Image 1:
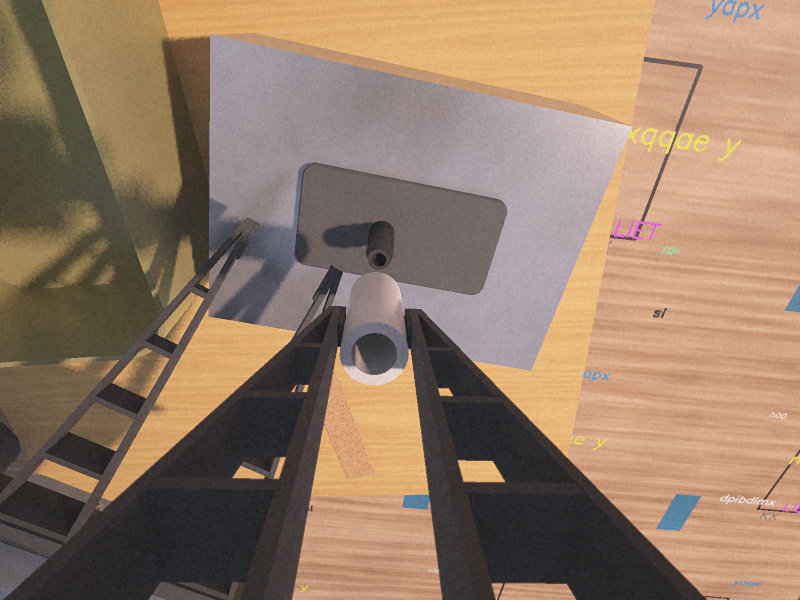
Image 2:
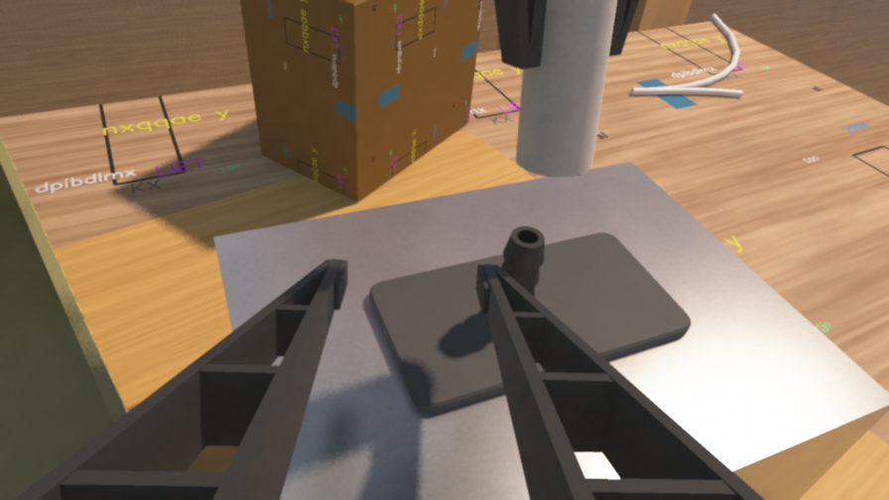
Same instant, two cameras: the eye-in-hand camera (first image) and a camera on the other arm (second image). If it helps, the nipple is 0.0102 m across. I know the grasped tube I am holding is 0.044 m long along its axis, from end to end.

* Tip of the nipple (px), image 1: (378, 259)
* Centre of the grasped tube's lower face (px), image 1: (375, 296)
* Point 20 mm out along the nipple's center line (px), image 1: (376, 285)
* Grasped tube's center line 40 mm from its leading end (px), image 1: (374, 347)
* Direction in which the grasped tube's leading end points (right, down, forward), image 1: [-0.04, -0.31, 0.95]
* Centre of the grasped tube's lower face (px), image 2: (553, 162)
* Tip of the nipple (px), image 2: (527, 236)
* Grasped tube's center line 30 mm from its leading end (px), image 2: (571, 10)
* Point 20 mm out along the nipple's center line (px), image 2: (544, 165)
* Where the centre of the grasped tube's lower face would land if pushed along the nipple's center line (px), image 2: (534, 242)
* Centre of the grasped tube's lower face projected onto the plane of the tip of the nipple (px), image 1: (378, 266)

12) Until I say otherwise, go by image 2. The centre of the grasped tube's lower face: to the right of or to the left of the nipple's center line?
Right

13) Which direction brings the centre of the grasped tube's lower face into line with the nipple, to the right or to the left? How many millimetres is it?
Left, 2 mm

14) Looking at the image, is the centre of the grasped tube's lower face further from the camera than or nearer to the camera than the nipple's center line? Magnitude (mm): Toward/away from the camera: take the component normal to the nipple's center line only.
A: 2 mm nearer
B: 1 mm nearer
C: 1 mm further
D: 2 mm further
A

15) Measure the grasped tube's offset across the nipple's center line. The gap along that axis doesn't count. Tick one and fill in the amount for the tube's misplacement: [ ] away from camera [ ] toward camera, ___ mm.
Toward camera, 2 mm

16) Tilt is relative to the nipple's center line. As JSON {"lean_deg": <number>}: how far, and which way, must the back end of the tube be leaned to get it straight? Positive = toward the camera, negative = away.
{"lean_deg": 9}

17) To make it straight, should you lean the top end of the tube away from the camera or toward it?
toward

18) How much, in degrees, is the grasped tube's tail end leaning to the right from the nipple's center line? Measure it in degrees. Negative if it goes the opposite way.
-6

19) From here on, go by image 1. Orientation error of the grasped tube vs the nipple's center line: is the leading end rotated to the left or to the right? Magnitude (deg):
Left, 1 deg

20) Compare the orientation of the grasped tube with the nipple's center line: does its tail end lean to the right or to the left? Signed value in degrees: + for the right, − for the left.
1
